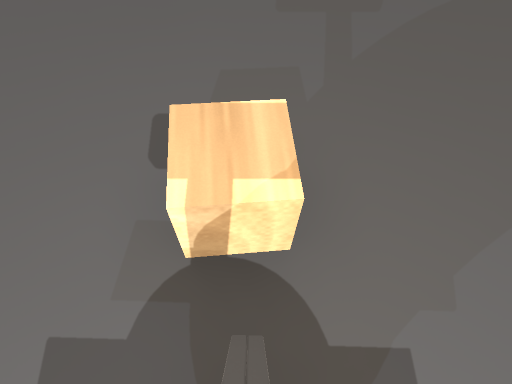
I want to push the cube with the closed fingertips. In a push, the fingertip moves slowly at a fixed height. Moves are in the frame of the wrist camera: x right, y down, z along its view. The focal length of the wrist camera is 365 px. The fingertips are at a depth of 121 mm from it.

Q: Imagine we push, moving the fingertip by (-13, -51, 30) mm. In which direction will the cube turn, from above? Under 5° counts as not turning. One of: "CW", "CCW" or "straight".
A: CW
